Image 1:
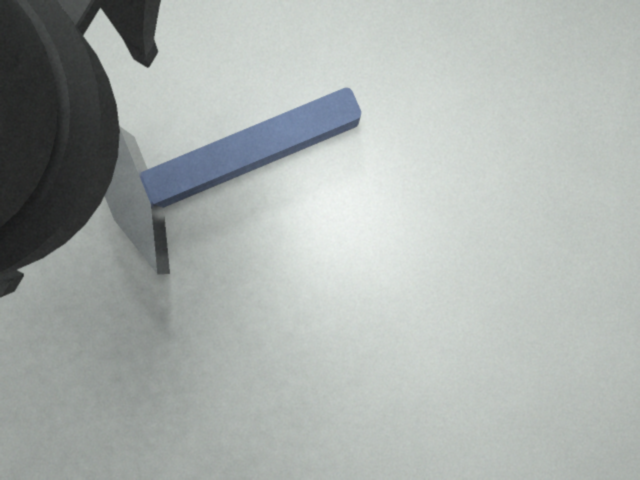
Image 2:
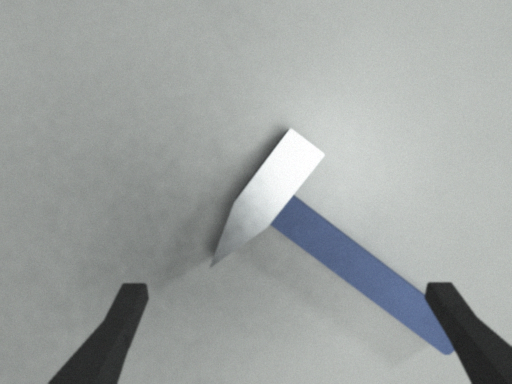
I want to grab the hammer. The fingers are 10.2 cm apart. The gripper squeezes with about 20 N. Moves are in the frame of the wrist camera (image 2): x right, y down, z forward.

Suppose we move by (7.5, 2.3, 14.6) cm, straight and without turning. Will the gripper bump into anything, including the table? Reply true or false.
true

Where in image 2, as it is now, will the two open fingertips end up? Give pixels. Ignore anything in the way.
(303, 273) and (443, 272)

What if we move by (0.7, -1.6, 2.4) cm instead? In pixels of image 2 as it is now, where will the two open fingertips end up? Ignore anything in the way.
(178, 240) and (417, 239)

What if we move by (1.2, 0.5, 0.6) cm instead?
(184, 301) and (450, 300)

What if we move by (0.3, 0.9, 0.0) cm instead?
(155, 316) and (432, 315)
